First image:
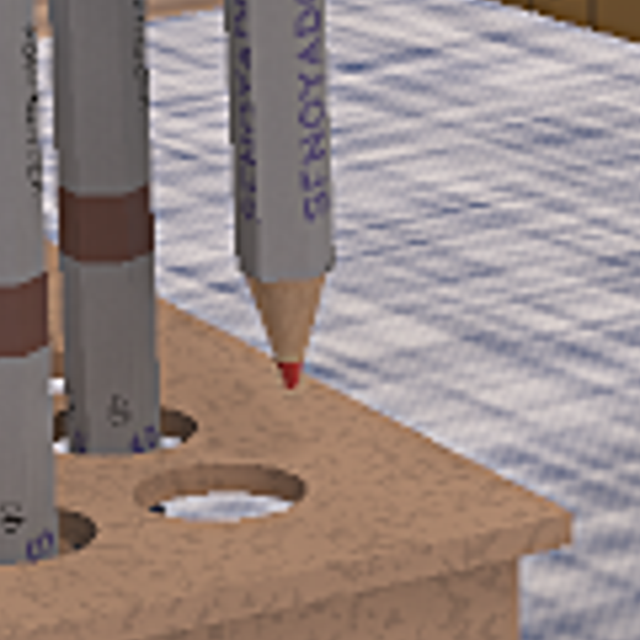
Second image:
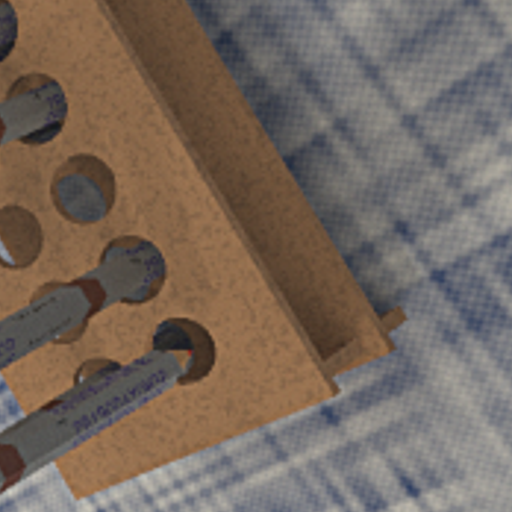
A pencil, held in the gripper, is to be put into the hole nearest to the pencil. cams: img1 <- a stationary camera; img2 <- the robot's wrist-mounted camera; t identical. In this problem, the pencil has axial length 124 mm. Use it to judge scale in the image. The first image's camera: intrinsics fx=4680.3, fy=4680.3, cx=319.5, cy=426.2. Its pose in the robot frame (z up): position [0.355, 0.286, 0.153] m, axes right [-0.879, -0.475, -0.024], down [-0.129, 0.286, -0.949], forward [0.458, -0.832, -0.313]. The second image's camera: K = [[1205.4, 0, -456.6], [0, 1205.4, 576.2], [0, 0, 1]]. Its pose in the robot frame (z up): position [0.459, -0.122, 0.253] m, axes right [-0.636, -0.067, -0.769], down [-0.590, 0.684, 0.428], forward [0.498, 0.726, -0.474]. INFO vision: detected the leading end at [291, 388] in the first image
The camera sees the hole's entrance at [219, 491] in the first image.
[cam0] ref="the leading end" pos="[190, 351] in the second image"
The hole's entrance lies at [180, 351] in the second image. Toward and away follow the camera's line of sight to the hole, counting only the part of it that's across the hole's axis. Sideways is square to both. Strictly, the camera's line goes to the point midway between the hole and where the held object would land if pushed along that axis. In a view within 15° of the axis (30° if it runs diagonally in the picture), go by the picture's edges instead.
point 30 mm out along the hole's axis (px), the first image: [206, 97]
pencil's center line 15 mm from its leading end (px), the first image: [282, 192]
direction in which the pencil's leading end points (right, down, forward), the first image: [0.04, 0.95, 0.30]
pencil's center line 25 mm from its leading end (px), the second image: [110, 399]
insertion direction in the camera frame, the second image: [0.77, -0.43, 0.47]
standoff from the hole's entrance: 7 mm
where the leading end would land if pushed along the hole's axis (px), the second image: [210, 338]
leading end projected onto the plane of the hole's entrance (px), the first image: [293, 477]
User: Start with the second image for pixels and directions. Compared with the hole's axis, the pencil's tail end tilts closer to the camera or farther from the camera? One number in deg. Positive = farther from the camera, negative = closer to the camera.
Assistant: 0
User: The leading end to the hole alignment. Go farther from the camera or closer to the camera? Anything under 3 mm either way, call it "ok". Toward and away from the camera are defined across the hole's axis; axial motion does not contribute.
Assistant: farther
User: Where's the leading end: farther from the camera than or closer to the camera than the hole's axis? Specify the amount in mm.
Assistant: 6 mm closer
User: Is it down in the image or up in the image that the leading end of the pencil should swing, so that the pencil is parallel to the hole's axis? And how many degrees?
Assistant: 1° up
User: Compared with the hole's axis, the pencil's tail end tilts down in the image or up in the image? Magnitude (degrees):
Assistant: 1° up
